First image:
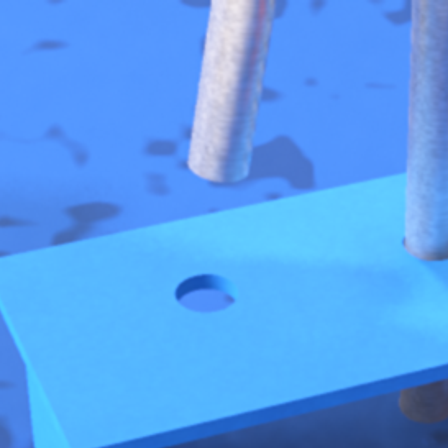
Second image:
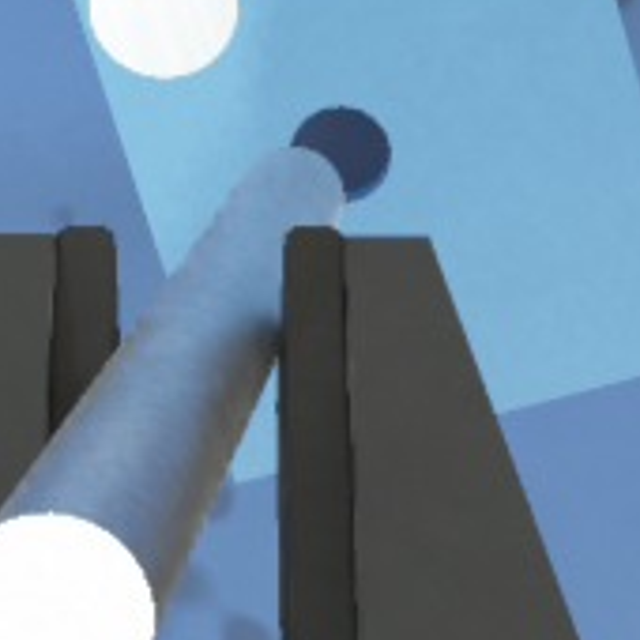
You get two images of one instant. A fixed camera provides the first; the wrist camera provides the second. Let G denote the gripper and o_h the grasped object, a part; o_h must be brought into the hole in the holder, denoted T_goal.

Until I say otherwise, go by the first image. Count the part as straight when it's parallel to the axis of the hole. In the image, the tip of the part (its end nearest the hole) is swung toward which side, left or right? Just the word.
left
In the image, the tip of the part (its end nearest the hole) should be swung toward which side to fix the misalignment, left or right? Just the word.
right
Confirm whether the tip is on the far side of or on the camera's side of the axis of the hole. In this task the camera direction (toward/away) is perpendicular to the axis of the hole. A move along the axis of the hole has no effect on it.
Far side
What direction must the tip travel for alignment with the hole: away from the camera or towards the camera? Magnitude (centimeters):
Towards, 0.24 cm
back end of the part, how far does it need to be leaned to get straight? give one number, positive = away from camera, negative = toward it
-4°
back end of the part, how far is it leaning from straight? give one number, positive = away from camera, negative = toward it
+4°
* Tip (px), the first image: (218, 166)
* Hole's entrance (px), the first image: (206, 293)
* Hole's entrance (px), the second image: (340, 155)
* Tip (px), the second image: (291, 197)
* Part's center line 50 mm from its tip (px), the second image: (140, 459)
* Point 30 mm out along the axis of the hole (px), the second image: (340, 373)
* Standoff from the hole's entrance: 1.13 cm
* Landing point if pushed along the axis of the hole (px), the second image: (295, 129)
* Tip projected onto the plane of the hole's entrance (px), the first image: (222, 275)
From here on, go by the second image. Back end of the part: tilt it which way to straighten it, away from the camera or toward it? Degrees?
Away from the camera, 9°
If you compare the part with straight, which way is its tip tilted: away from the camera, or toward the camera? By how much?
Away from the camera, 9 degrees
